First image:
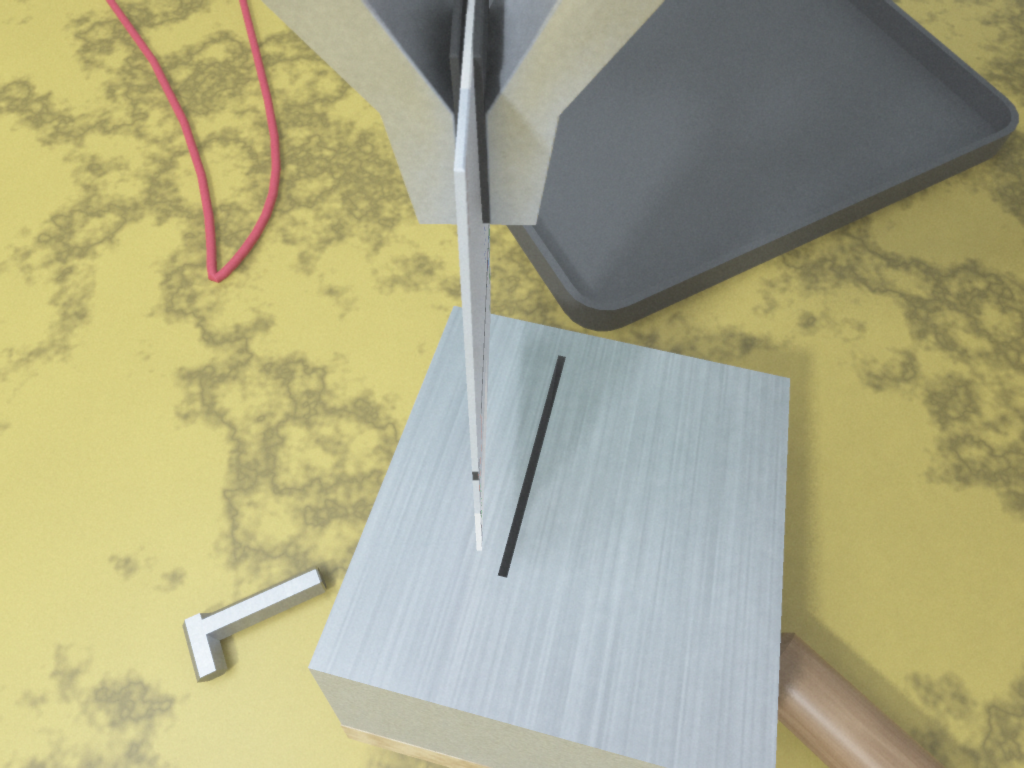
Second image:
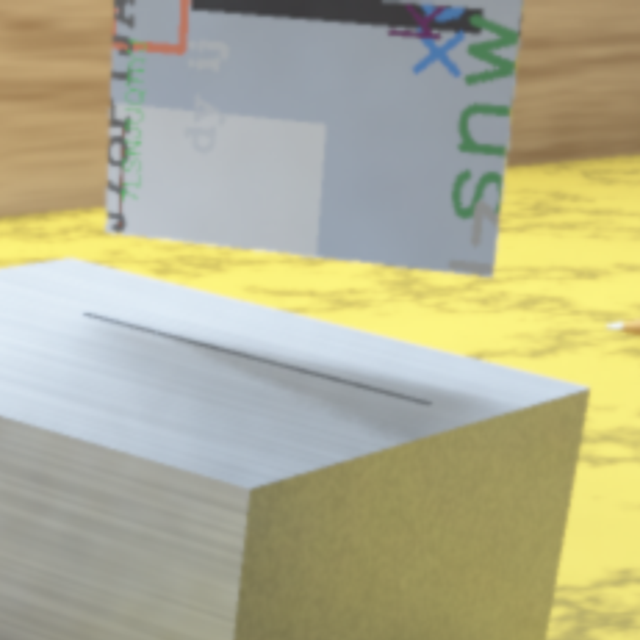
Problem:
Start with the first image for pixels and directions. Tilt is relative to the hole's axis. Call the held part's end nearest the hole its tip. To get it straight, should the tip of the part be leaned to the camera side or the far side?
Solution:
Lean it 3.2° to the camera side.

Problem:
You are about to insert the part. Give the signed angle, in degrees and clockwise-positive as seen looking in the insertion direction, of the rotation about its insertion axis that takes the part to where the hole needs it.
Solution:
+13.4°

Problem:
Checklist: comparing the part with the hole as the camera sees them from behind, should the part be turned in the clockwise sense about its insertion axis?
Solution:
Yes

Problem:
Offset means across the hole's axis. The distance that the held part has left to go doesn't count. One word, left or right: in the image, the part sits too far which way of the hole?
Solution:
left

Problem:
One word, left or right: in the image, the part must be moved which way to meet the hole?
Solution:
right

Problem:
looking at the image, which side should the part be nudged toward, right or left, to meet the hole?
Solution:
right
